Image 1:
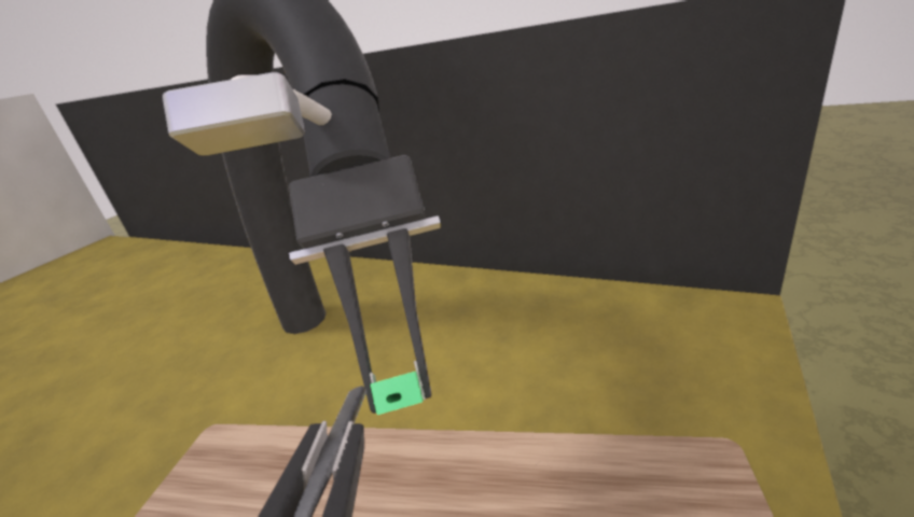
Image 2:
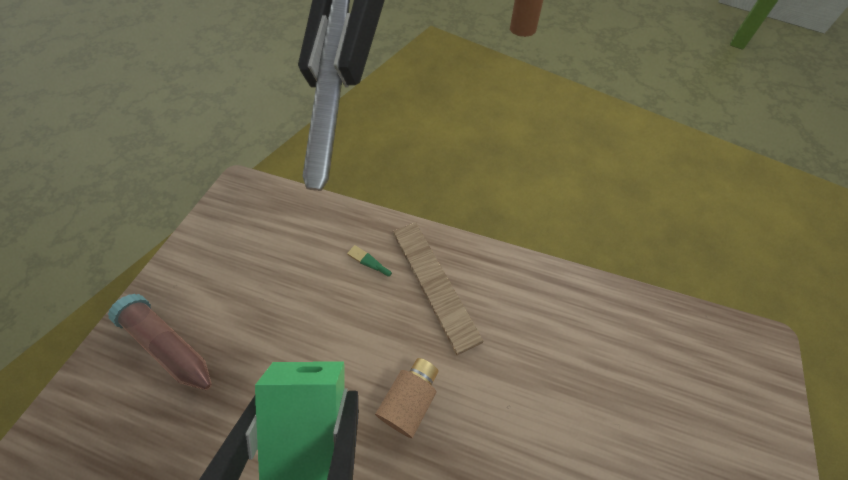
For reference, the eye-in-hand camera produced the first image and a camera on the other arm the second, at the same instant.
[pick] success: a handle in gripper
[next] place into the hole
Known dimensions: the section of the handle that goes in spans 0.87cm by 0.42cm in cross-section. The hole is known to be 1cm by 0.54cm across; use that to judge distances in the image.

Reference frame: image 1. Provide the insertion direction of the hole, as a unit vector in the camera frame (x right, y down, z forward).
[-0.02, 0.23, 0.97]
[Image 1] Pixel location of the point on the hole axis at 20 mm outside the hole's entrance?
(389, 400)
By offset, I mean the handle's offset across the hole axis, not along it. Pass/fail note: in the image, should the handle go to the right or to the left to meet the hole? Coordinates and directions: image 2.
To the left
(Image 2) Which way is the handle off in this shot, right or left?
It's off to the right.
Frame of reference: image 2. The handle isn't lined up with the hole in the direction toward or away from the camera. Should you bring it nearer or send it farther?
Farther
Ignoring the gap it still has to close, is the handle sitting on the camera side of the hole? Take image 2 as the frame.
Yes
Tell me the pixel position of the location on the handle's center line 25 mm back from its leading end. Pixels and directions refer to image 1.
(347, 414)
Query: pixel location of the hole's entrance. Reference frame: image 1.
(393, 397)
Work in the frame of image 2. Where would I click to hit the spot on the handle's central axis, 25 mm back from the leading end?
(323, 121)
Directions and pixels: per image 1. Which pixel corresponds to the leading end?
(359, 389)
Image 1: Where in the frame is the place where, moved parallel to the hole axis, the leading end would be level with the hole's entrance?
(380, 382)
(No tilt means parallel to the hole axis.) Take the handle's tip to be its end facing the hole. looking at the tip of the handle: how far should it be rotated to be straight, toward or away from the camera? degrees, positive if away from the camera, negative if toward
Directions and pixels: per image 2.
+18°
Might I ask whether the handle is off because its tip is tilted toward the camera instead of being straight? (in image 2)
Yes
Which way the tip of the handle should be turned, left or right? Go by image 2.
It should be turned to the right.
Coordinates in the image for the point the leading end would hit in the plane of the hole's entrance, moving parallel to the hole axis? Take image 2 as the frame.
(318, 383)
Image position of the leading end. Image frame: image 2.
(314, 189)
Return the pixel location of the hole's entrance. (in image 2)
(309, 369)
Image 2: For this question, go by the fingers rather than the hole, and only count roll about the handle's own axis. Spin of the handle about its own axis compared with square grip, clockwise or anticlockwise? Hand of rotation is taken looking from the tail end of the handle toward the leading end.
anticlockwise
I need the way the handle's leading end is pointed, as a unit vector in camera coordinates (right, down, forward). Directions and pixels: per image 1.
[-0.04, -0.13, 0.99]
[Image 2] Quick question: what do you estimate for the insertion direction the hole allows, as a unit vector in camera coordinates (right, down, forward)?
[-0.01, 0.99, 0.13]
